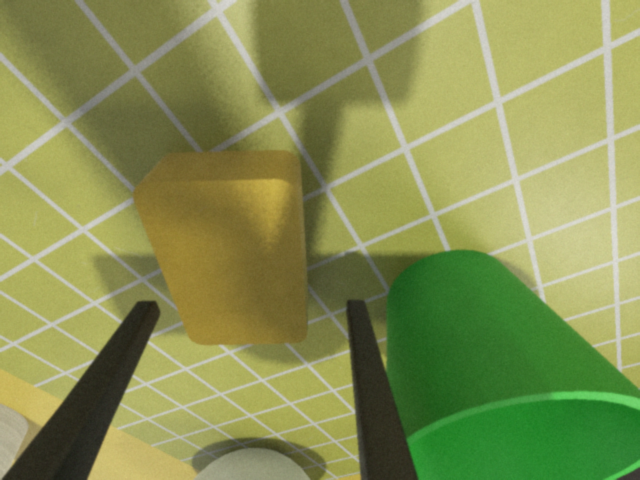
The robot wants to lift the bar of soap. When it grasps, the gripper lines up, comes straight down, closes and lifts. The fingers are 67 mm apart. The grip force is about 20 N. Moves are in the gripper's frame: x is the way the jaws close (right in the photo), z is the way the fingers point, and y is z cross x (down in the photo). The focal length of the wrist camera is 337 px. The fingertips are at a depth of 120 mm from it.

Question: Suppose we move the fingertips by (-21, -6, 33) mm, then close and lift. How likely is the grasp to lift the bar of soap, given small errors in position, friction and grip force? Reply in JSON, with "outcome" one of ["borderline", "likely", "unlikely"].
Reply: {"outcome": "unlikely"}

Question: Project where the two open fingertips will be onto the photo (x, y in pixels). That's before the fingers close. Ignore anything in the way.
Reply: (133, 239) and (291, 239)

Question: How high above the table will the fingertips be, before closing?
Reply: 5 mm
